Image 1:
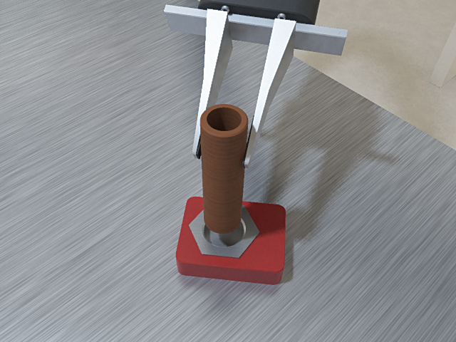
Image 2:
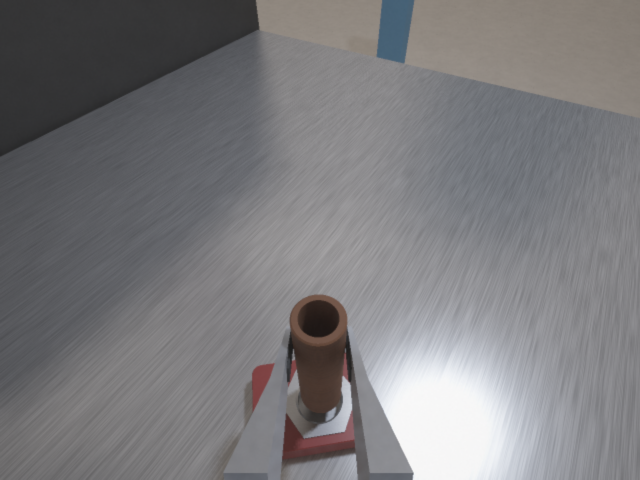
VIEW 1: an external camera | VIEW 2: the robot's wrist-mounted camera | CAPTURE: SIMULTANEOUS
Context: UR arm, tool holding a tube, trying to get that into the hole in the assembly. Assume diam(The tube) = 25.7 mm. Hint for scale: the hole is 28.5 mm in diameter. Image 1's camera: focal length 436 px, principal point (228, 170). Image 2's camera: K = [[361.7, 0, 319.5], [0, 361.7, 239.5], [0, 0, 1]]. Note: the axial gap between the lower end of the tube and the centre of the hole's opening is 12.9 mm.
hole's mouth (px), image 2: (319, 398)

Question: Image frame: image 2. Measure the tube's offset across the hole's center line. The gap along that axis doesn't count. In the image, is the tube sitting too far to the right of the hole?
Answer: Yes

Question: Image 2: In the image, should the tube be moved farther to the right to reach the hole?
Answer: No
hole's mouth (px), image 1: (223, 228)
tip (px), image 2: (320, 391)
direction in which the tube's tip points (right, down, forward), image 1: [-0.02, 0.65, 0.76]
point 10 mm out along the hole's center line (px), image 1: (224, 220)
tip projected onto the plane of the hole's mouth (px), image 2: (321, 398)
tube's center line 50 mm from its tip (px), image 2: (319, 357)
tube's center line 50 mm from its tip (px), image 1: (223, 170)

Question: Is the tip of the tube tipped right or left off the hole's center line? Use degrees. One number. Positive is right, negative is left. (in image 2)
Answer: 0

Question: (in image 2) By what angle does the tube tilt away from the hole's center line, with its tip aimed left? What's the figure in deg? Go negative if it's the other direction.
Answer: 0
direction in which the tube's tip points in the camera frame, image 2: [0.01, 0.67, 0.75]
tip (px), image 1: (222, 217)
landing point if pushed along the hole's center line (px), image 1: (222, 228)
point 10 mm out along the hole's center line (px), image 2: (319, 393)

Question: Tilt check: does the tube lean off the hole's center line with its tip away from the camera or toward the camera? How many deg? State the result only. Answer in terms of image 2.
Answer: 0°
